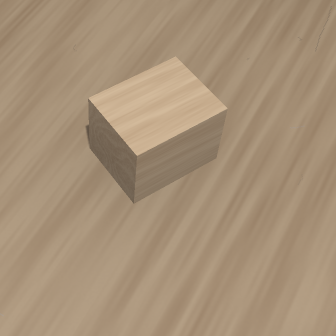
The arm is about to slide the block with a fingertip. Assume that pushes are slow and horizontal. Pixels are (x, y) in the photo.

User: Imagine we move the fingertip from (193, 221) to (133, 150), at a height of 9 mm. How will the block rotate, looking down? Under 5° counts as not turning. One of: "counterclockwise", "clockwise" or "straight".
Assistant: clockwise
